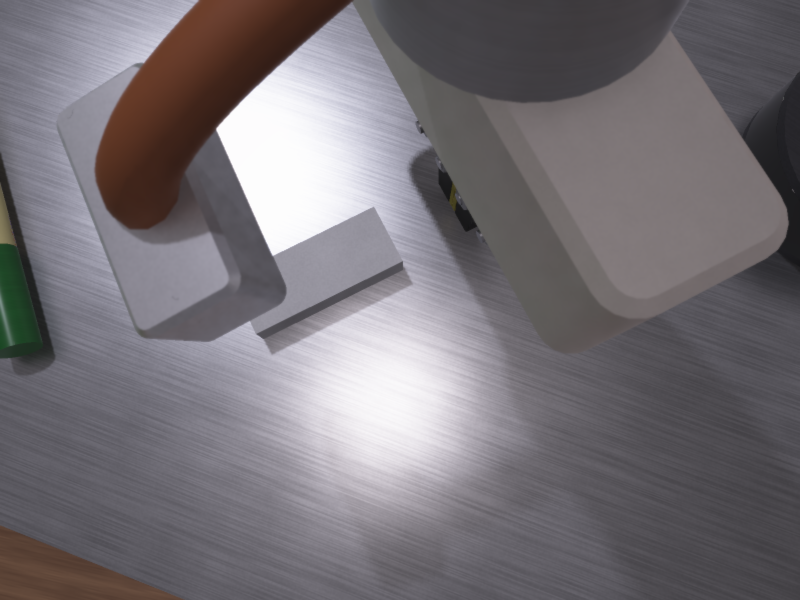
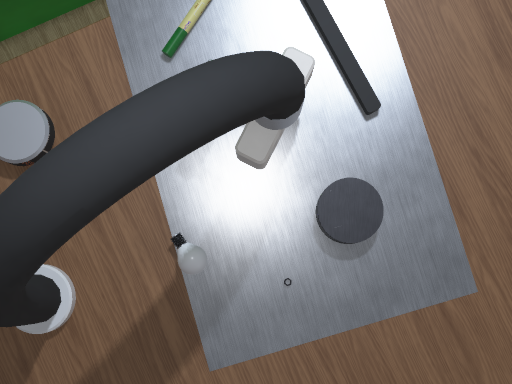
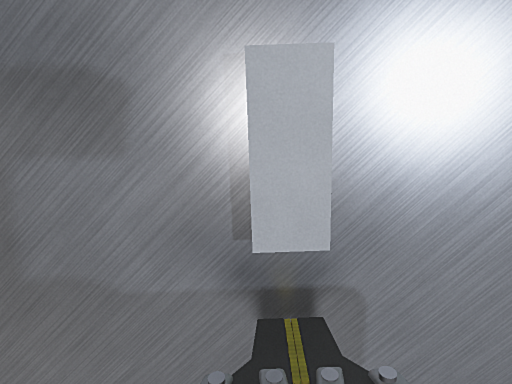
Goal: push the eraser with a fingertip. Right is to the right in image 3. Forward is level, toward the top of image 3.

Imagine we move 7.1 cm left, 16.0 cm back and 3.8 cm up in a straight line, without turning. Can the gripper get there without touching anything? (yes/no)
no
